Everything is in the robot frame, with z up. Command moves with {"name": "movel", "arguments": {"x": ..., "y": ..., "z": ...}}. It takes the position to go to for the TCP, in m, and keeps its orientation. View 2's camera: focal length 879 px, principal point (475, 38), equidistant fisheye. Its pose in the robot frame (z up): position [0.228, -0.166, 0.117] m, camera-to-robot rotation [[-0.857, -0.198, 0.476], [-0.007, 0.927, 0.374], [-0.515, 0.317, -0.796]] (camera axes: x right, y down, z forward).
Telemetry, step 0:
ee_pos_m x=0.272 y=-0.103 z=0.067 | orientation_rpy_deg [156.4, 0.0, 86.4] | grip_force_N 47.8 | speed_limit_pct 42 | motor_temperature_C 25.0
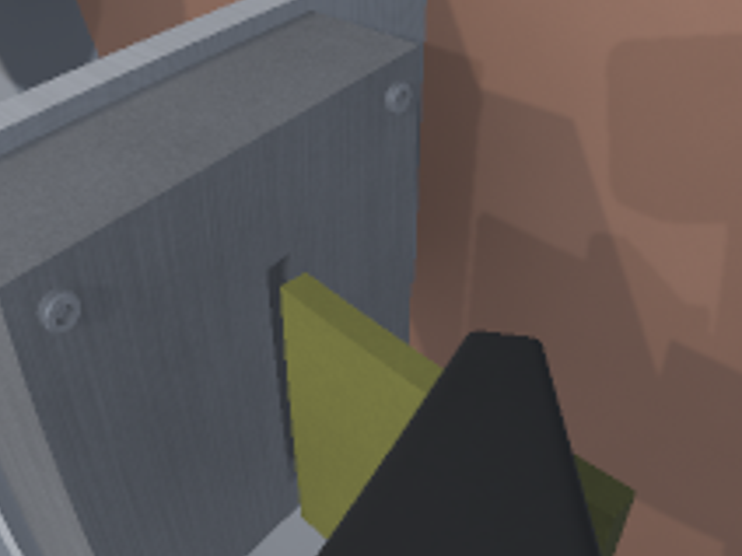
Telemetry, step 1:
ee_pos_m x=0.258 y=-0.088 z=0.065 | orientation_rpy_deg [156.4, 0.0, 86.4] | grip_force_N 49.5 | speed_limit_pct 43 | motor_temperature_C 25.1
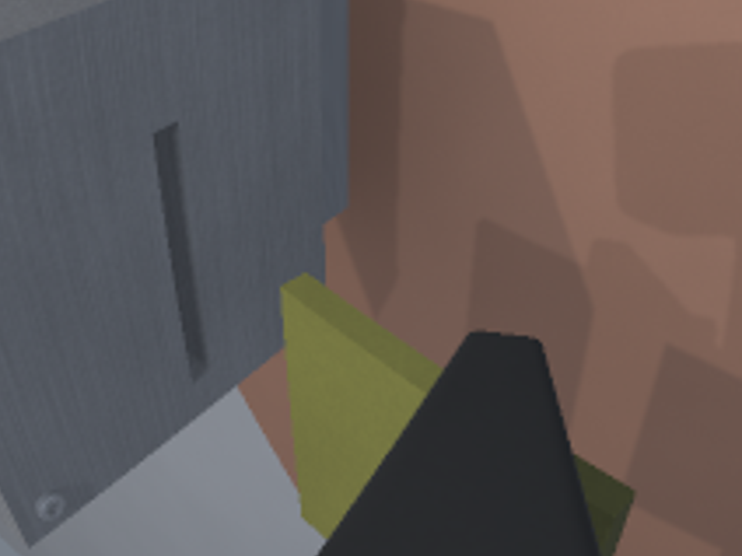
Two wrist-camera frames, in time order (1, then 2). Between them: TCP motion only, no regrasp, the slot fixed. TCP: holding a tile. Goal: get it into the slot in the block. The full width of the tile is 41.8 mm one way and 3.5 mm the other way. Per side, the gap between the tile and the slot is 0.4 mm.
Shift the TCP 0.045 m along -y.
{"name": "movel", "arguments": {"x": 0.258, "y": -0.133, "z": 0.065}}
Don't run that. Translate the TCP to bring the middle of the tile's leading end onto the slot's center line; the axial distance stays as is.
{"name": "movel", "arguments": {"x": 0.258, "y": -0.094, "z": 0.059}}
